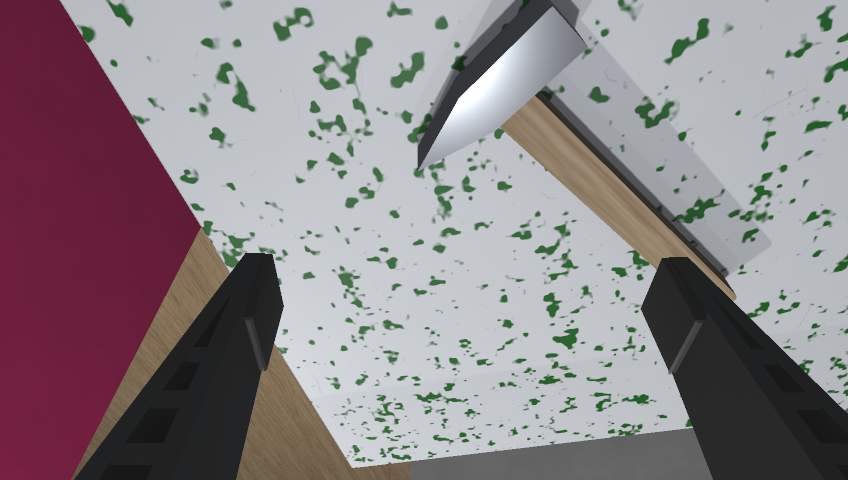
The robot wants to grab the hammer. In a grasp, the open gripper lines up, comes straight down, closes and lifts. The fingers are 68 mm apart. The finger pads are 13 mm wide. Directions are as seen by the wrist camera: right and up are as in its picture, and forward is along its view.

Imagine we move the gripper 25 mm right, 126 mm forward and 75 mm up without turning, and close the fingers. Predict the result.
It's held firmly, and lifts cleanly.
